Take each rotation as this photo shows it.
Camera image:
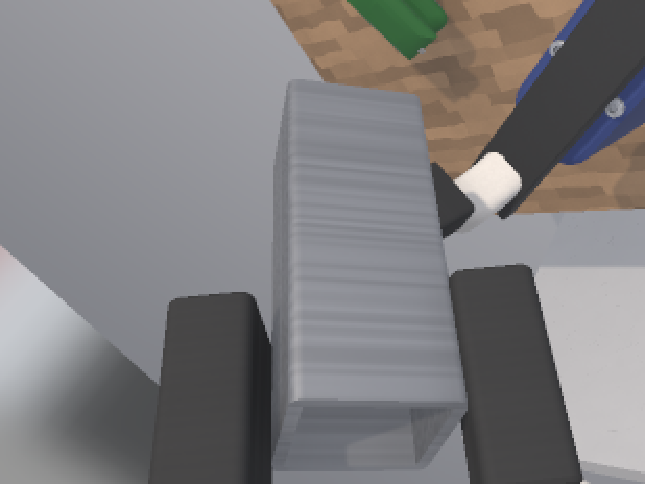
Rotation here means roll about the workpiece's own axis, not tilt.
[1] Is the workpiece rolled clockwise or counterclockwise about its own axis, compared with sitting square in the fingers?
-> Clockwise
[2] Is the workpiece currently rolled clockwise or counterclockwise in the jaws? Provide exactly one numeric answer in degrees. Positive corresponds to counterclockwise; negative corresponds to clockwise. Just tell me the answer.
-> -16
